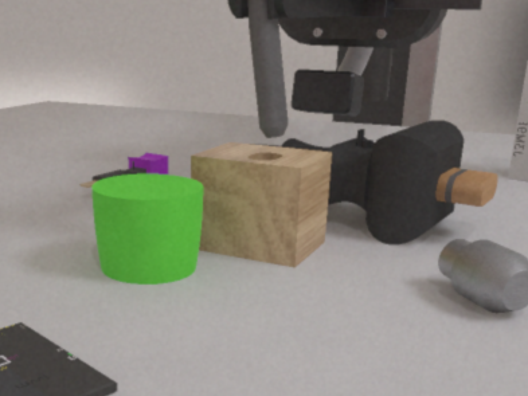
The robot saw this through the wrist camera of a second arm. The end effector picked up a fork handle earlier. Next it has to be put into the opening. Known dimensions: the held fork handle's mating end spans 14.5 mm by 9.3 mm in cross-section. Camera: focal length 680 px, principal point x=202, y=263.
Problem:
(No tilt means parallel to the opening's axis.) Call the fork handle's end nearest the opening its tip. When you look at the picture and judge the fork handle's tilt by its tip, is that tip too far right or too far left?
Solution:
The tip is too far right.
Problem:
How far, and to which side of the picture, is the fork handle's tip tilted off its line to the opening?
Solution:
9° to the right
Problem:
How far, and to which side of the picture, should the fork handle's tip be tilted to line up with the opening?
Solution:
9° to the left
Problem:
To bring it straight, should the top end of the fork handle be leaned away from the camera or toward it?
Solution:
Lean it 5 degrees toward the camera.
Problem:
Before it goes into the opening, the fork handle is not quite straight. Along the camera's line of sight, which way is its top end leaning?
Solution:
Away from the camera
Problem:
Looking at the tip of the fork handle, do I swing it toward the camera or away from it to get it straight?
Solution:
Away
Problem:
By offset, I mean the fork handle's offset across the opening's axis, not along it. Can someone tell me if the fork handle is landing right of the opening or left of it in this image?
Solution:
It's landing right of it.
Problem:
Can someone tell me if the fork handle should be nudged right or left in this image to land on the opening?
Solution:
It should be nudged left.
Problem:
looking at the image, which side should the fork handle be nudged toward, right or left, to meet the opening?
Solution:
left
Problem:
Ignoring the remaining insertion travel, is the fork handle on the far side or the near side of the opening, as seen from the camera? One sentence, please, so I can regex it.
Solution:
It is on the near side.
